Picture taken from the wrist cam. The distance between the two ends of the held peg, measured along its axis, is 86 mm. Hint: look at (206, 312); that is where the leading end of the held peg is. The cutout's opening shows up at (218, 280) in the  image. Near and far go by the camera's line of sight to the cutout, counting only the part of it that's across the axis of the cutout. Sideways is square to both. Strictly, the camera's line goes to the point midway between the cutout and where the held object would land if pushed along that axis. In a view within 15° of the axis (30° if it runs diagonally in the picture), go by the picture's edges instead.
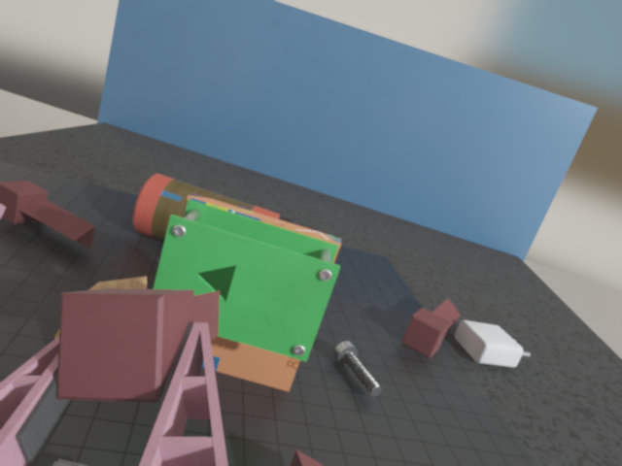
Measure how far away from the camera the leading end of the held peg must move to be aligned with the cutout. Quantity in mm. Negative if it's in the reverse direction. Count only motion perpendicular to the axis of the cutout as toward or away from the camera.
-0.6
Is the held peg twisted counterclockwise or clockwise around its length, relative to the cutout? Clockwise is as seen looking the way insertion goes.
counterclockwise
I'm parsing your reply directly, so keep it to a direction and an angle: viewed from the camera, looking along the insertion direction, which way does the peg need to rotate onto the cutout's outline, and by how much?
clockwise 17.4°
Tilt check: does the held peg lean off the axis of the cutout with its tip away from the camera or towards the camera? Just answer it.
away
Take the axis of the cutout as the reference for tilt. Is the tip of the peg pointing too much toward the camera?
No
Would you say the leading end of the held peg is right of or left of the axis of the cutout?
right
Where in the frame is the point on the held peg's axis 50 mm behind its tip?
(162, 328)
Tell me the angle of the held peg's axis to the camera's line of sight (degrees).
15.9 deg
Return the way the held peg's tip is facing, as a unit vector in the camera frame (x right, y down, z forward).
[0.05, 0.07, 1.00]
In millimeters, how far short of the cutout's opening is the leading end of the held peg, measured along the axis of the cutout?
30.4 mm
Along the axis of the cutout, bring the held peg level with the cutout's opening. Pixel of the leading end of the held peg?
(221, 283)
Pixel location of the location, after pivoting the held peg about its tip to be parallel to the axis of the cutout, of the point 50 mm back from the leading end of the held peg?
(169, 385)
